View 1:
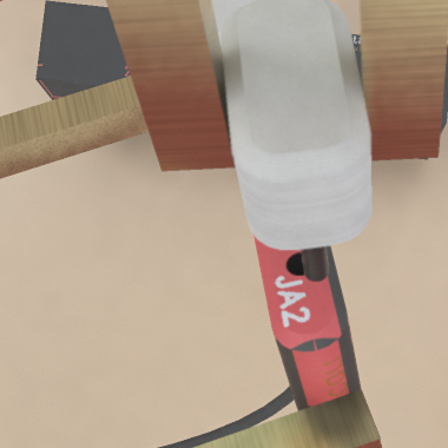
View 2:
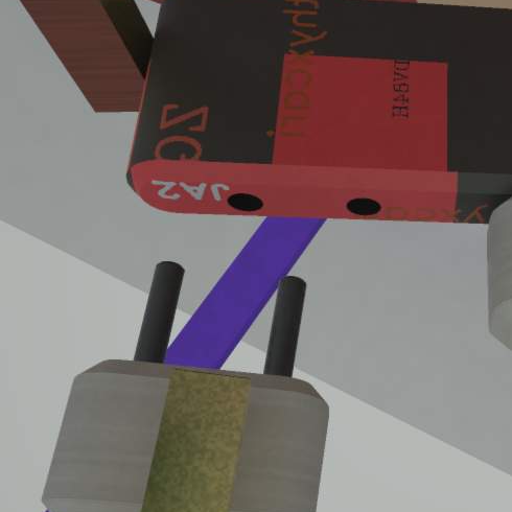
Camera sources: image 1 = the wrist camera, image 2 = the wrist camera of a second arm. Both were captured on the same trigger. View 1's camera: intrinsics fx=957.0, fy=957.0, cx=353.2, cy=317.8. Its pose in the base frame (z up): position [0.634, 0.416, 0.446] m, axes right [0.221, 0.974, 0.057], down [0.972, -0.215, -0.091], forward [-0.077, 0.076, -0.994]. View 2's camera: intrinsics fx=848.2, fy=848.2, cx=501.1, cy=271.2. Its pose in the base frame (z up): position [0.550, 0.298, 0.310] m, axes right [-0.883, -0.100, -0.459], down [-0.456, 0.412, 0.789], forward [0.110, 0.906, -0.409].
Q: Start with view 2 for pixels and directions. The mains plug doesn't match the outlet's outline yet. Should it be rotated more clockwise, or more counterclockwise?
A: It should be rotated more counterclockwise.

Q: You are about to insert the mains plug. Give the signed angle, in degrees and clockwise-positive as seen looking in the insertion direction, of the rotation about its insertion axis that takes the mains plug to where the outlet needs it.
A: -4°

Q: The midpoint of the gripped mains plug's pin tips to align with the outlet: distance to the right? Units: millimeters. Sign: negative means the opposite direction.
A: 10

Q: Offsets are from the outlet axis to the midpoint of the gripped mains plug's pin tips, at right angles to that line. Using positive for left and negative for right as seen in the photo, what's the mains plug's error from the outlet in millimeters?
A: +10 mm

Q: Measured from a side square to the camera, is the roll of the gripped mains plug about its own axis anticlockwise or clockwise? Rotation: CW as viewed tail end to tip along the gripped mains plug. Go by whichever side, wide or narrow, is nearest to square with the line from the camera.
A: Anticlockwise

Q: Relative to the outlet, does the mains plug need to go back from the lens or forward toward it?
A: Forward toward the lens, 5 mm.

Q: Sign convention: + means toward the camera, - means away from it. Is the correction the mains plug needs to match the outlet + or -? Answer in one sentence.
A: The correction is +.

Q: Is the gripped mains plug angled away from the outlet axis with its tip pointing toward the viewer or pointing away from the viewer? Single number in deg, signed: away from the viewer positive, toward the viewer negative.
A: -4

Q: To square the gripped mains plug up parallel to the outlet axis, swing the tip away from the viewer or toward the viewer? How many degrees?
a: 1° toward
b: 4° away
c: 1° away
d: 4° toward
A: b

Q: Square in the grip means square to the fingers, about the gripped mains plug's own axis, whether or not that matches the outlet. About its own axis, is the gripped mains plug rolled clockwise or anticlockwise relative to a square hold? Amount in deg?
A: 6° anticlockwise
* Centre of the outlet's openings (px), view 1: x=291, y=226
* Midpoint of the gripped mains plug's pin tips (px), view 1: x=310, y=229
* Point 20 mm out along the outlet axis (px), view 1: x=275, y=157
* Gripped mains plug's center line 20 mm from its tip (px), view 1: x=302, y=159
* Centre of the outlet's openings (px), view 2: x=305, y=204
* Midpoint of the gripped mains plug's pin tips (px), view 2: x=232, y=272
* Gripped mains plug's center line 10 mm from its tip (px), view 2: x=221, y=331
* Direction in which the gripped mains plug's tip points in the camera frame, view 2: [0.05, -0.91, 0.41]
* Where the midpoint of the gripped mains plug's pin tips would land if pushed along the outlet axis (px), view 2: x=240, y=212
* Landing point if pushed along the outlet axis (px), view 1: x=318, y=265
